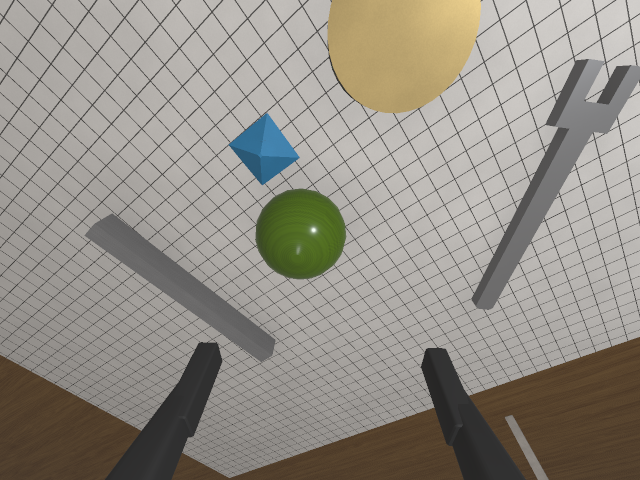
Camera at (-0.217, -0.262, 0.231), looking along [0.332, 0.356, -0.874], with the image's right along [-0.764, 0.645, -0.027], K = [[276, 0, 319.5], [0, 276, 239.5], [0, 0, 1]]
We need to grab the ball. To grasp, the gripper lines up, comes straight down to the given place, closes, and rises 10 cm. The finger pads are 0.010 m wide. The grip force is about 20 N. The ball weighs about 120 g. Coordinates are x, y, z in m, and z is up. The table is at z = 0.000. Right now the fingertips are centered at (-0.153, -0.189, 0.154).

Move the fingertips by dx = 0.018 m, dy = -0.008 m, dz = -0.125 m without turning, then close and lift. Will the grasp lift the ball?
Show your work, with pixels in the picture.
Open fingertips: (251, 228) and (353, 230)
Their height above the table: 0.028 m
Way in: clear.
The fingers overlap it by 0.043 m from their tips.
Width at the pads: 0.071 m
Once gripped, the pads press on it head-on.
Weight: about 120 g
Center of mass: (301, 234), 0.003 m horizontally from the middle of where it's gripped
The pads can hold that.
Answer: Yes.
